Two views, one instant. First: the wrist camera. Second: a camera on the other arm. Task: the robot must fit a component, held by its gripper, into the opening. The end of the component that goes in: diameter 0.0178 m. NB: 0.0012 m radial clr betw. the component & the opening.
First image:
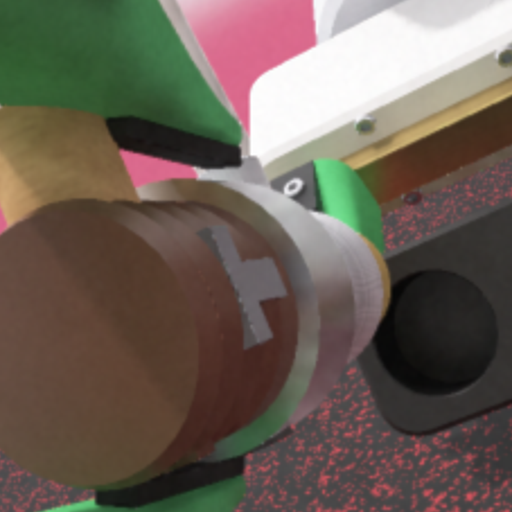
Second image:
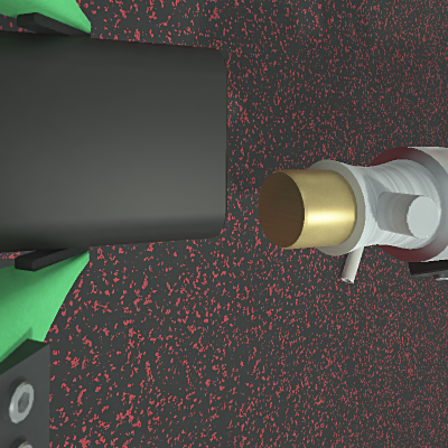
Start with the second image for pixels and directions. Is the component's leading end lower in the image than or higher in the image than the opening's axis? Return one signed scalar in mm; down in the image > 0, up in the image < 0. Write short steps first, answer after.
Tip at (279, 209), opening at (196, 172)
Gap along the axis ≈ 14.4 mm
Pushed straight in, it lands at (223, 212)
Its miss has a component of 40.1 px down in the image
Scale that way ≈ 4.41 px/mm
Offset = 40.1 / 4.41 = 9.1 mm
Answer: 9.1

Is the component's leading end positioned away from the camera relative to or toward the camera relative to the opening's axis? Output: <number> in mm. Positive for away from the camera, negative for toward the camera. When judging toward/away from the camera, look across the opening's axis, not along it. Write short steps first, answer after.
The second image: tip at (279, 209), opening at (196, 172)
The first image: tip at (334, 286), opening at (433, 334)
Let g be the gap along the axis, d the offset away from the second image's camera, and s the offset downward in the second image
s ≈ 9.1 mm
In the second image it looks 18.4 mm out along the axis: 0.89 g - 0.46 d + 0.02 s = 18.4
In the first image it looks -13.6 mm across the axis (down is positive): 0.97 d - 0.23 s = -13.6
Solving: g = 14.3 mm, d = -11.9 mm
Answer: -11.9
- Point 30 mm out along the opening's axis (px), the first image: (386, 361)
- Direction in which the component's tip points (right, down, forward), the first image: [0.27, -0.09, 0.96]
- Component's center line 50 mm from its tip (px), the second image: (438, 202)
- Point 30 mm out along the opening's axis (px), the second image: (299, 170)
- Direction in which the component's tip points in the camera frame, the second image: [-0.94, -0.01, -0.35]
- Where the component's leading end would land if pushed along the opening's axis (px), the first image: (361, 279)

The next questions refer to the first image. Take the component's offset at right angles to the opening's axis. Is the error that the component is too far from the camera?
Yes

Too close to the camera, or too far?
Too far.
